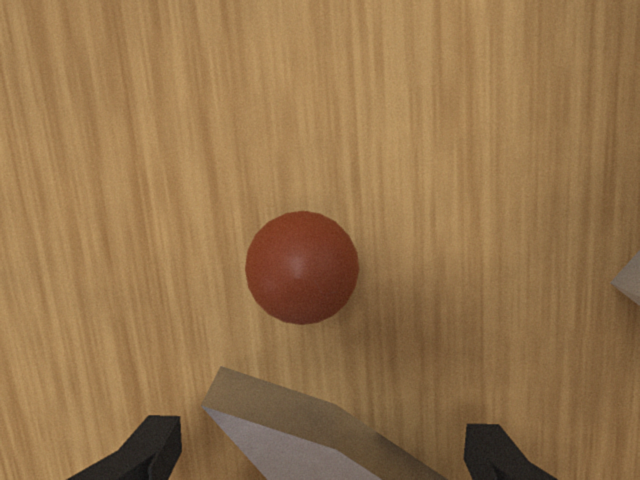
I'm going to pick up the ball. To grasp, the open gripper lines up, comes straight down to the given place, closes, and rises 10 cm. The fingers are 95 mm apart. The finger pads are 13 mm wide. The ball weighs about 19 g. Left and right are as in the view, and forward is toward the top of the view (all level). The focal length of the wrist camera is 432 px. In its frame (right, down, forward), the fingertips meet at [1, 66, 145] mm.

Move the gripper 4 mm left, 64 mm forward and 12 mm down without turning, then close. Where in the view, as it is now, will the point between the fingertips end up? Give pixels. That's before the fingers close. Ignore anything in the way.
[311, 242]

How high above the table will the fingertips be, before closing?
24 mm

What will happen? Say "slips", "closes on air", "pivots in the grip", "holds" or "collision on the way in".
holds

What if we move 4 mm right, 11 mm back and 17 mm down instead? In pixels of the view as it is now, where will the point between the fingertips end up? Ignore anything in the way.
[332, 433]

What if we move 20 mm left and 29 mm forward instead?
[260, 357]

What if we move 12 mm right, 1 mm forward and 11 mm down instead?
[357, 415]

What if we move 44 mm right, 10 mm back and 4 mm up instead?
[455, 472]
